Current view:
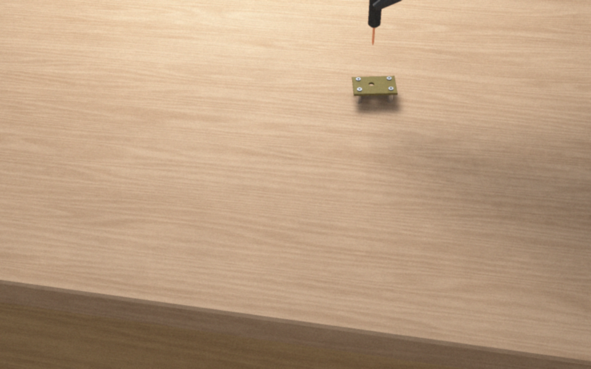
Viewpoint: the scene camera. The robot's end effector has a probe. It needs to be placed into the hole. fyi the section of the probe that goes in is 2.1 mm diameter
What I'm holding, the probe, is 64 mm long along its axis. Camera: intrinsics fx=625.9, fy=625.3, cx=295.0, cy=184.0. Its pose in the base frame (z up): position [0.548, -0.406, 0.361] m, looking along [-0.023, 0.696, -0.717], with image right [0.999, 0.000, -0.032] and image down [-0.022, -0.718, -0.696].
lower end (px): (372, 45)
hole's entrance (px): (371, 83)
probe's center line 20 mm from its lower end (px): (374, 25)
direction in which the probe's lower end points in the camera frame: [0.03, 0.69, 0.72]
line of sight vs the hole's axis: 53°
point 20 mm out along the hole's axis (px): (372, 65)
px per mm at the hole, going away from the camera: 0.7
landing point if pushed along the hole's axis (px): (370, 81)
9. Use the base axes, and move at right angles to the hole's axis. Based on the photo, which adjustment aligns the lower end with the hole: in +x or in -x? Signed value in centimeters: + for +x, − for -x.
0.07
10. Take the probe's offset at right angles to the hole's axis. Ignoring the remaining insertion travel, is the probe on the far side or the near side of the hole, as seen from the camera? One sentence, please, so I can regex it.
It is on the far side.
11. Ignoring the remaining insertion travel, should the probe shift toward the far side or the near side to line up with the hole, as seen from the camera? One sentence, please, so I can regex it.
It should shift toward the near side.
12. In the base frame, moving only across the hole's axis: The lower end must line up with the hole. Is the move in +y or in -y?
-y
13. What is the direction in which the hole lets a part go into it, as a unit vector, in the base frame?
[0.00, 0.00, -1.00]
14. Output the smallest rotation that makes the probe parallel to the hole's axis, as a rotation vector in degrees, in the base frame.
[0, 0, 0]
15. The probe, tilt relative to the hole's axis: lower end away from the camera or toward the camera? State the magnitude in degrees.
0°
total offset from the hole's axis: 0.37 cm
